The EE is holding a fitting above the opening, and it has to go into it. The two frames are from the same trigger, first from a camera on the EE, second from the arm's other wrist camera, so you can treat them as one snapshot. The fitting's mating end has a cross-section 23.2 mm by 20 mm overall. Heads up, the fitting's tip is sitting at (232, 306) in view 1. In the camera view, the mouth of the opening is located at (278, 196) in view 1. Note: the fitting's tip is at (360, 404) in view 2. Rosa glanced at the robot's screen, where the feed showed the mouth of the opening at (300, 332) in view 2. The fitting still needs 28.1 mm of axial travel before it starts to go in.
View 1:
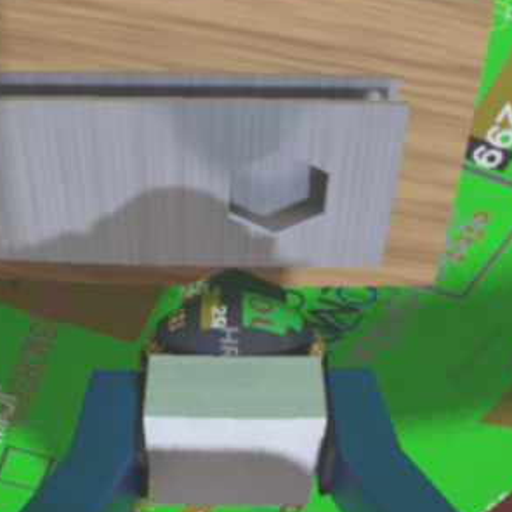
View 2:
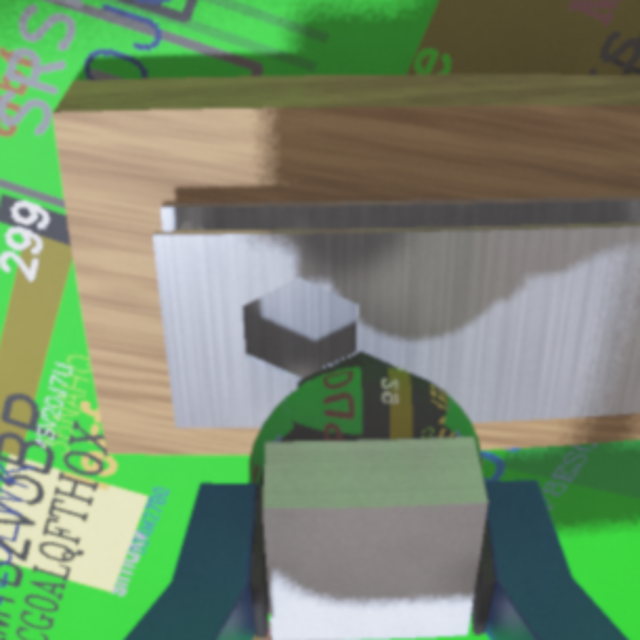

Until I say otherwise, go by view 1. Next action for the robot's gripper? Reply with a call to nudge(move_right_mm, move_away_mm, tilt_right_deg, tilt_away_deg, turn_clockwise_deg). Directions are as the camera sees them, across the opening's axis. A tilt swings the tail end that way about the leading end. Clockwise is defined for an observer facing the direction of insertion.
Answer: nudge(10.2, -4.7, 0, 0, 0)
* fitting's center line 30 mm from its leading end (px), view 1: (233, 433)
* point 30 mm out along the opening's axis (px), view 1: (285, 295)
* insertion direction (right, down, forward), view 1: [0.03, -0.54, 0.84]
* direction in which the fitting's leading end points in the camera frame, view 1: [0.03, -0.54, 0.84]
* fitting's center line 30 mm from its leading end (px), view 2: (370, 542)
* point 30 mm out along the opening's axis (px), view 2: (299, 438)
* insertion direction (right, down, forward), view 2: [-0.02, -0.44, 0.90]
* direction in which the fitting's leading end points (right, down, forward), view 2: [-0.02, -0.44, 0.90]
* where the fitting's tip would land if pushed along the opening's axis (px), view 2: (352, 308)
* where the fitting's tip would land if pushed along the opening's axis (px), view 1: (232, 214)
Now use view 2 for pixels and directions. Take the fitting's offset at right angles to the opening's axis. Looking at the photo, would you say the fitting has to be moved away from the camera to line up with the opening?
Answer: Yes
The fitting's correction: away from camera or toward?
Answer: Away from the camera.
